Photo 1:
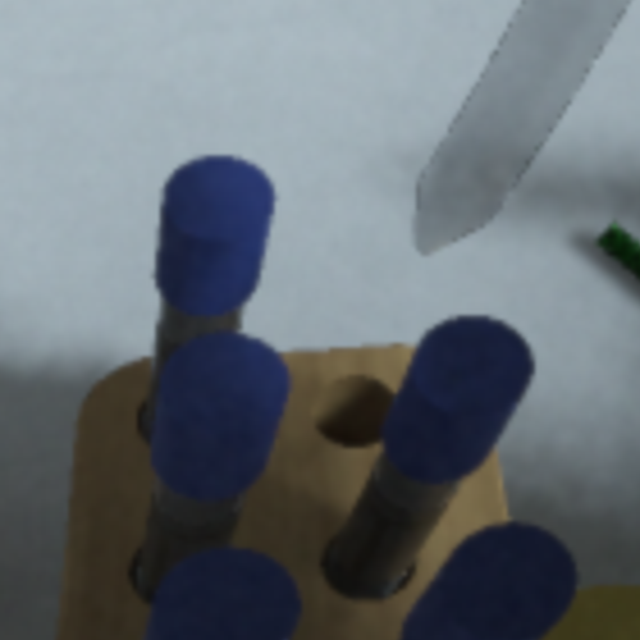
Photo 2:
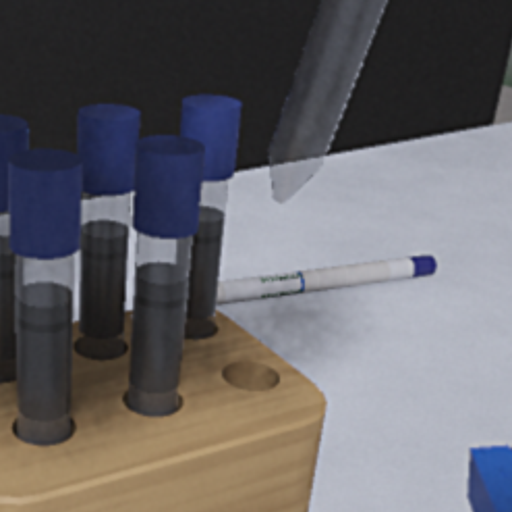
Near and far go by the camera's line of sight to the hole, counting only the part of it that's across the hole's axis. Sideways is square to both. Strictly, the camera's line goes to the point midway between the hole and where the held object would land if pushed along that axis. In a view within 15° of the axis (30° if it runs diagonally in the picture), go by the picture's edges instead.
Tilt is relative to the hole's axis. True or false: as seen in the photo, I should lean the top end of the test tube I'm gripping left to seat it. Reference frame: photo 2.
True
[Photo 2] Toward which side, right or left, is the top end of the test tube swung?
right
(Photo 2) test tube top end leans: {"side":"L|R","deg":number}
{"side":"R","deg":12}
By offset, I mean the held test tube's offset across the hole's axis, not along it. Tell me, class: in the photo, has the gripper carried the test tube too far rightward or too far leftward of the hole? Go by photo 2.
It has carried it too far rightward.
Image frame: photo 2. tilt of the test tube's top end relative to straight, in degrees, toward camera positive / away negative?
+10°
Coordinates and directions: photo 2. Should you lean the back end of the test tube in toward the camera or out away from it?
away
